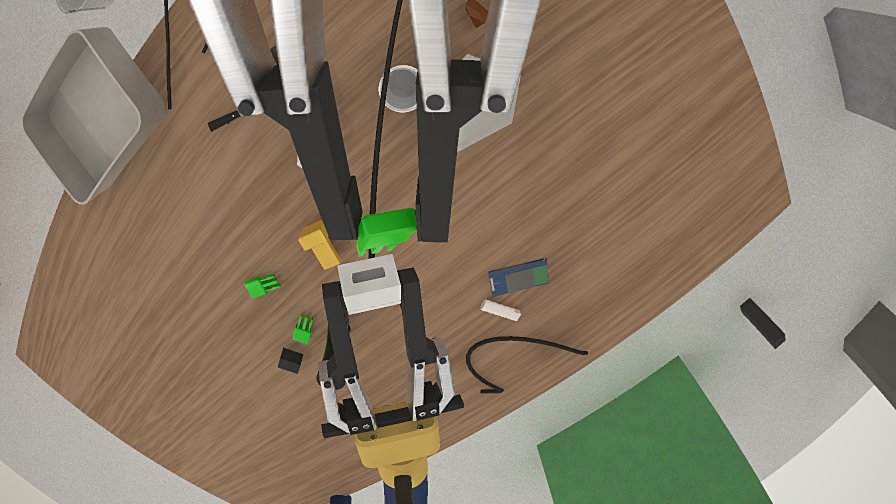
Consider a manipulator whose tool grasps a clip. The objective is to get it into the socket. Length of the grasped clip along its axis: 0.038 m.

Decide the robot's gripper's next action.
Tilt the clip's rear end 10° left and 18° away from the camera, pivoting on its leading end. Turn it 3° clockwise, as seen from its rear end. Shift the clip 4.3 mm left and 3.8 mm away from the camera. Then push it straight in.
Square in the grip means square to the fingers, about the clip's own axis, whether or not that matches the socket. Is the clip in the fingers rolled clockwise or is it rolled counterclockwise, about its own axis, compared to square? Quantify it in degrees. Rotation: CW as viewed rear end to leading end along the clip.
Counterclockwise, 17°
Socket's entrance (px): [368, 275]
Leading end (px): [373, 247]
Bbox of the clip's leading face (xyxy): [356, 238, 391, 256]
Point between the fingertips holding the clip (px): [389, 226]
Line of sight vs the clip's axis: 17°
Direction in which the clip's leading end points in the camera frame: [-0.33, 0.23, 0.92]
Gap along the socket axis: 33.2 mm
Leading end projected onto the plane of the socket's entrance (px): [377, 280]
